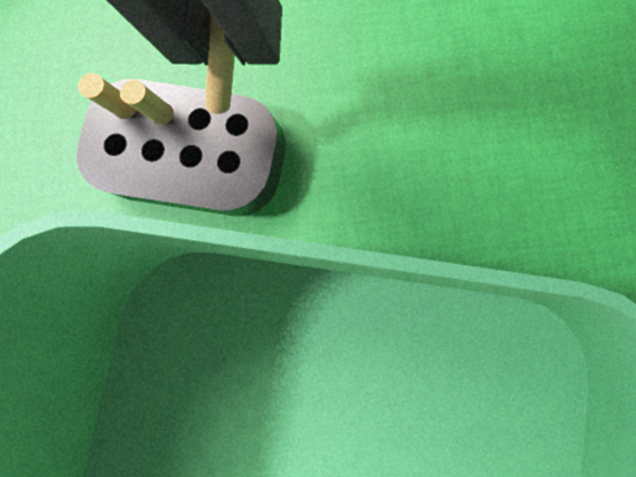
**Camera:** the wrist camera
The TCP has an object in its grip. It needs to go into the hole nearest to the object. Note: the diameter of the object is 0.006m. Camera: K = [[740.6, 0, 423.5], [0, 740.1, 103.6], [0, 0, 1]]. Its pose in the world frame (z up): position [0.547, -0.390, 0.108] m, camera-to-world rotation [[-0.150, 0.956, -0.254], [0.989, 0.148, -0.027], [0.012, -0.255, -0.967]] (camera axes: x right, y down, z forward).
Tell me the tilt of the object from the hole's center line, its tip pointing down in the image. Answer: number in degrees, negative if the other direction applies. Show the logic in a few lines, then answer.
Tip at [217, 104]
20 mm back along its center line: [222, 45]
If it were straight, that would be at [194, 81]
The difference has a component of 39.7 px up in the image
At about 4.35 px/mm, that's 39.7 / 4.35 = 9.1 mm
Its upper end leans asin(9.1 / 20) = 27° that way, so its tip points down in the image
Answer: 27
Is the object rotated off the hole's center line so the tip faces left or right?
Left
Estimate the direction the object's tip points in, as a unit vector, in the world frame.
[0.49, -0.17, -0.86]
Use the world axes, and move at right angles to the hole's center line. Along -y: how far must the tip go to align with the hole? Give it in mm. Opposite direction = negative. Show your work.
Move right ≈ 0.2 mm, along [-0.15, 0.99, 0.00]
Move down in the image ≈ 0.5 mm, along [0.99, 0.15, 0.00]
y: 0.2 × 0.99 + 0.5 × 0.15 = 0.3 mm
Answer: -0.3
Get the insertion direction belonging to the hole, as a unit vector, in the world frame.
[0.00, 0.00, -1.00]
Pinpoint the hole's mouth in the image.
[236, 124]
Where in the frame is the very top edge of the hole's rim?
[237, 113]
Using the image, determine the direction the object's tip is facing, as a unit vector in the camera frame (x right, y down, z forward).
[-0.25, 0.66, 0.71]
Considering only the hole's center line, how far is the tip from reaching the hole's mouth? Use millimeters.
19.1 mm
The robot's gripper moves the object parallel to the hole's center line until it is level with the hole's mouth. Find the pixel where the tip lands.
[236, 122]
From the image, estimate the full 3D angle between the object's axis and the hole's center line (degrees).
31 deg
